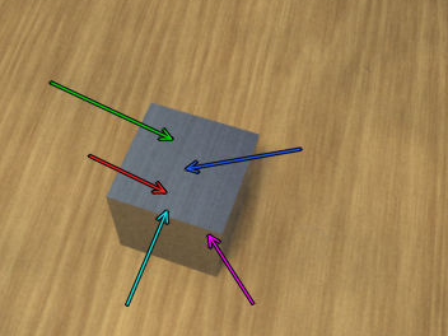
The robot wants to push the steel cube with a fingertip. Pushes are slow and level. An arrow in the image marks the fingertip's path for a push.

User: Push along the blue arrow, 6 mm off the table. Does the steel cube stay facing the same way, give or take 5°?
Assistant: No.
